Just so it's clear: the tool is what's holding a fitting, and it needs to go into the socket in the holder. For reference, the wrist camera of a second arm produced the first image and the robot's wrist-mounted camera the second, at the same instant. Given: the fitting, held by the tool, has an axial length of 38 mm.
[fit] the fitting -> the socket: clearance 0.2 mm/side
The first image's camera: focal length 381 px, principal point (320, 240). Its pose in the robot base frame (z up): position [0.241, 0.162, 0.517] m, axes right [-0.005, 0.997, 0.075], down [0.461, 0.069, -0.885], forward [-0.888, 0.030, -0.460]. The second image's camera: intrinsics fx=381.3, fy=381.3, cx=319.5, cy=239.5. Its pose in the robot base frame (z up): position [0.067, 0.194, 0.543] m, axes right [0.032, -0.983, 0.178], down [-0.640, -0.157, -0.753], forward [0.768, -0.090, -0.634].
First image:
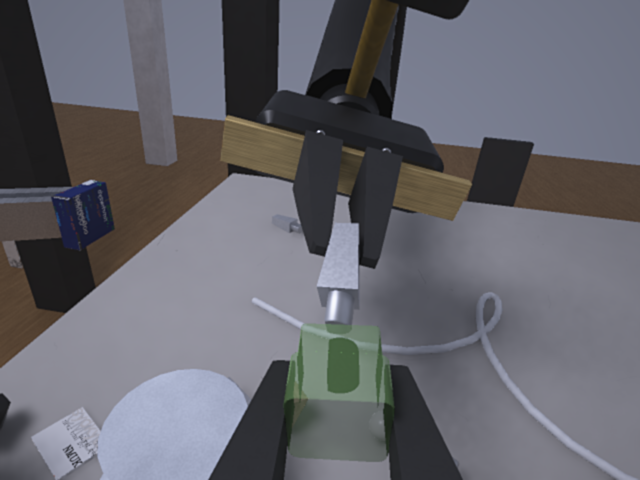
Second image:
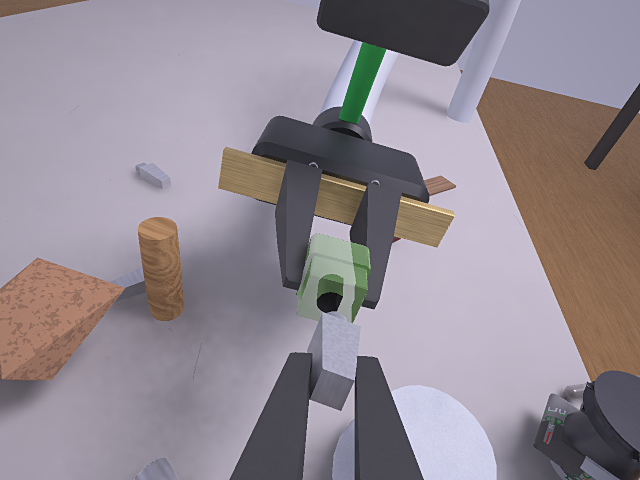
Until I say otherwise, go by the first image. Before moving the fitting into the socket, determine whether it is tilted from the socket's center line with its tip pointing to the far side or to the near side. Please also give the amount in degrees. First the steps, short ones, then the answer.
Tip at (335, 327)
30 mm back along its center line: (345, 248)
If it were straight, that would be at (337, 269)
The difference has a component of 24.3 px to the near side
At about 2.24 px/mm, that's 24.3 / 2.24 = 10.8 mm
Its back end leans asin(10.8 / 30) = 21° that way, so its tip points to the far side
So: 21° to the far side

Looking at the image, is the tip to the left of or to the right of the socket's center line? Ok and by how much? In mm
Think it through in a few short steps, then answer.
Tip at (335, 327), socket at (339, 350)
Gap along the axis ≈ 9.4 mm
Pushed straight in, it lands at (334, 352)
Its miss has a component of 5.7 px left
Scale that way ≈ 3.5 px/mm
Offset = 5.7 / 3.5 = 1.6 mm
So: 1.6 mm left

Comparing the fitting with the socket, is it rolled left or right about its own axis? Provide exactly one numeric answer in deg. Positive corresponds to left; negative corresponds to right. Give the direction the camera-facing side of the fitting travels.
4

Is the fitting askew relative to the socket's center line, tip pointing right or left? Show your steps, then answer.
Tip at (335, 327)
30 mm back along its center line: (345, 248)
If it were straight, that would be at (337, 269)
The difference has a component of 7.1 px right
At about 2.75 px/mm, that's 7.1 / 2.75 = 2.6 mm
Its back end leans asin(2.6 / 30) = 5° that way, so its tip points left
So: Left
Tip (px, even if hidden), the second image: (334, 324)
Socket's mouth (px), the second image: (331, 303)
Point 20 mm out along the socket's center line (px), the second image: (328, 346)
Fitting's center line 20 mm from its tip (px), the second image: (333, 353)
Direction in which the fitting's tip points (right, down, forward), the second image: [0.05, -0.21, 0.98]
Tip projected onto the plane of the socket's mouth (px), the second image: (334, 305)

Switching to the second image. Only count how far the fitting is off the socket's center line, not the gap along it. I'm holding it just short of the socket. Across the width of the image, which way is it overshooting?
To the right.

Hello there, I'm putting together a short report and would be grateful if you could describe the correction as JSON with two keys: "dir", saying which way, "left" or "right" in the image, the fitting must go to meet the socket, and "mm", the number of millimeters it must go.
{"dir": "left", "mm": 1.4}

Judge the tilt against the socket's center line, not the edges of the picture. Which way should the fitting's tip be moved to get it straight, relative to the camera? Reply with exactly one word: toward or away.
toward
